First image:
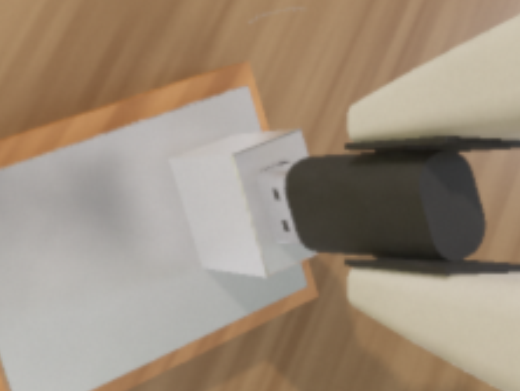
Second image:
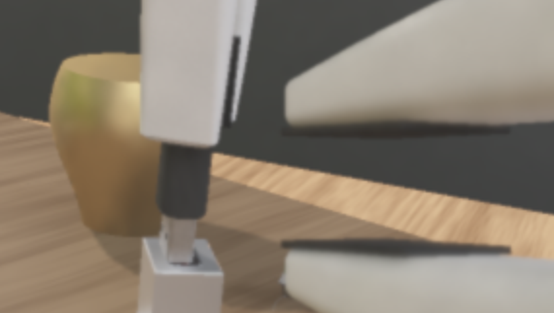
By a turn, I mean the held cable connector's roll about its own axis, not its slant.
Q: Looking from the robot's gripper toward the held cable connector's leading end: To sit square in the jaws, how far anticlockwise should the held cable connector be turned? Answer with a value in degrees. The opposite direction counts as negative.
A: -20

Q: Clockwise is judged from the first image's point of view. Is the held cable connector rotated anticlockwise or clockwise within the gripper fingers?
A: anticlockwise
